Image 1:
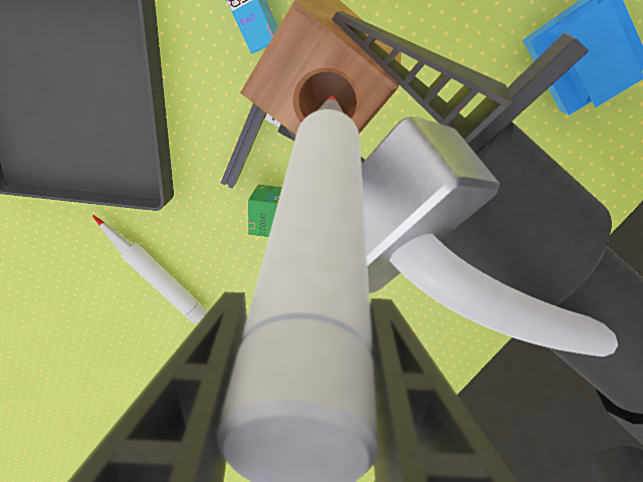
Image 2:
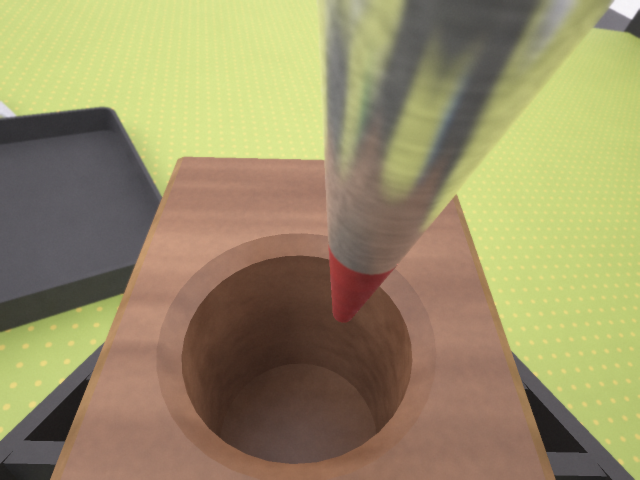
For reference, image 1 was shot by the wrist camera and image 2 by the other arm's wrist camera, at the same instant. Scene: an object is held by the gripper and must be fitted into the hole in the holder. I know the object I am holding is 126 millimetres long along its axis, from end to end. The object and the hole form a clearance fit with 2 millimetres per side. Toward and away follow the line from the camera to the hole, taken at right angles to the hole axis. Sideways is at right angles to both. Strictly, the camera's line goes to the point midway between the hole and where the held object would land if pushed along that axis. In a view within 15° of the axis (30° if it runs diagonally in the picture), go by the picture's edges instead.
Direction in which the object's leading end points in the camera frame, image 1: [0.07, -0.57, 0.82]
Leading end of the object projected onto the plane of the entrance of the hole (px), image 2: (340, 333)
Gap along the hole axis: 3.1 mm
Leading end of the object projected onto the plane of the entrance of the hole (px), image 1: (333, 95)

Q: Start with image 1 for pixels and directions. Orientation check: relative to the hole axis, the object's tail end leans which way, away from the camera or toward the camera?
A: Toward

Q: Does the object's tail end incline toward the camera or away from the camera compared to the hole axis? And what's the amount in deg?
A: Toward, 4°

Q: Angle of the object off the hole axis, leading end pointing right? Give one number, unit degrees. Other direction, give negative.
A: -6

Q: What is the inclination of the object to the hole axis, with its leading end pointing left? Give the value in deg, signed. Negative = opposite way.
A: 6
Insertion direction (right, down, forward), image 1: [0.18, -0.58, 0.79]

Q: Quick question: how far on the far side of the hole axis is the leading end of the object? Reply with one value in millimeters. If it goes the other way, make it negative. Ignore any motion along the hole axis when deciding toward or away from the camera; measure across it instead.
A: -3.7

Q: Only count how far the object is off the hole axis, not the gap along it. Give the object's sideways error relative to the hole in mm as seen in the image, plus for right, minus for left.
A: +0.9 mm

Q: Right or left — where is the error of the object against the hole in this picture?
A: Right
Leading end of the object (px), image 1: (332, 98)
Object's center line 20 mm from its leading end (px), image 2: (409, 109)
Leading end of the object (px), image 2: (342, 313)
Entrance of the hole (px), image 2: (297, 330)
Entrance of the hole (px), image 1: (326, 103)
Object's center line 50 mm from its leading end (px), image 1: (326, 157)

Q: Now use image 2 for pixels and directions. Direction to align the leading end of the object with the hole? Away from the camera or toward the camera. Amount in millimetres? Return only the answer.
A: 0.0 mm
